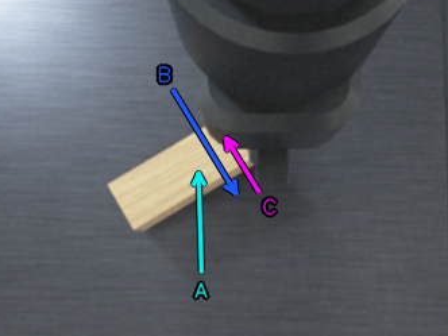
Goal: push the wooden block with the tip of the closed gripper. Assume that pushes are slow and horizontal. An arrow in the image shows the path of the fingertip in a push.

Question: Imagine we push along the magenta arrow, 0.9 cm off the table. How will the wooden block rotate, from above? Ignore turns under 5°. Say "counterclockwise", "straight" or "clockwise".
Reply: counterclockwise
